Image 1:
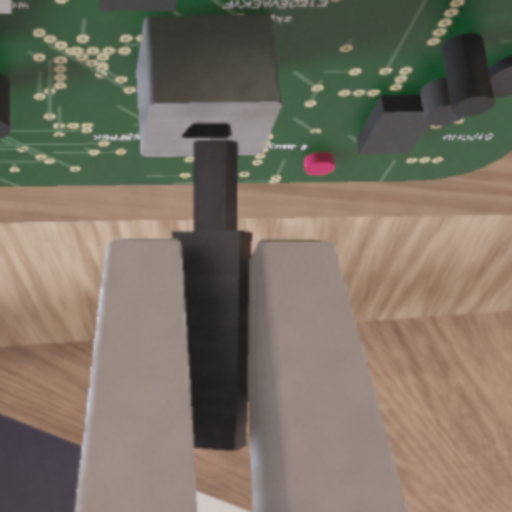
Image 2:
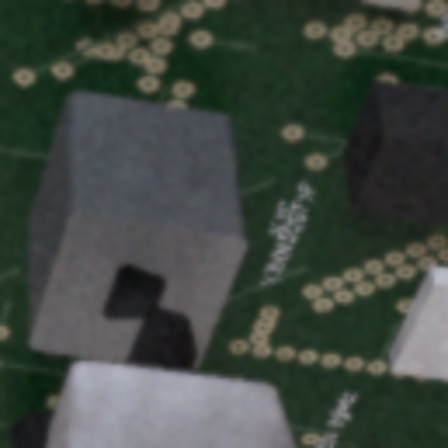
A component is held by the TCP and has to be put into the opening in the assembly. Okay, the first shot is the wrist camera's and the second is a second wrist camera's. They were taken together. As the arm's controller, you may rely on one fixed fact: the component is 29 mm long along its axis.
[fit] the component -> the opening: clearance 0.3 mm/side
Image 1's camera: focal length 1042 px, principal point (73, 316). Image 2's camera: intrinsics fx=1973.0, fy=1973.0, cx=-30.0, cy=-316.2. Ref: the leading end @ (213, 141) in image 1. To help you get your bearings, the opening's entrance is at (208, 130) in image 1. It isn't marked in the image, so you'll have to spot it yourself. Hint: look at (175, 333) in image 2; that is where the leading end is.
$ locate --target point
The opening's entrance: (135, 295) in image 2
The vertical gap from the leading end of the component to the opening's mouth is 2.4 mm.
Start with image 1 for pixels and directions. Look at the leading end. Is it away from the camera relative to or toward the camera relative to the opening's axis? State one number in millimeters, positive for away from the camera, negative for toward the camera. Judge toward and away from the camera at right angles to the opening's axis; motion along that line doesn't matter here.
-2
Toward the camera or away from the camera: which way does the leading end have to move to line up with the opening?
Away
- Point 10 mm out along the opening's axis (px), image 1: (215, 225)
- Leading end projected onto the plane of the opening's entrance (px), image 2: (172, 300)
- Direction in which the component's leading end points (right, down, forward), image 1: [0.00, -1.00, -0.03]
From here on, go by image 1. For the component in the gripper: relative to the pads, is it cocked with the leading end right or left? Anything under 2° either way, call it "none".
none
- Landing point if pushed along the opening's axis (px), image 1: (211, 119)
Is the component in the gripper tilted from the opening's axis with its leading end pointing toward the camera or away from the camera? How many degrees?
20.4° toward
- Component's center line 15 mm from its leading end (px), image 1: (211, 300)
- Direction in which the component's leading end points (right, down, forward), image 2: [0.37, -0.44, 0.82]
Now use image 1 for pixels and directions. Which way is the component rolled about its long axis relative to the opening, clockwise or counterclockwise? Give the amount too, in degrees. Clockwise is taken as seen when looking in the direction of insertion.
26.8° counterclockwise
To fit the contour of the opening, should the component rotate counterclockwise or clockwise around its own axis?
Clockwise
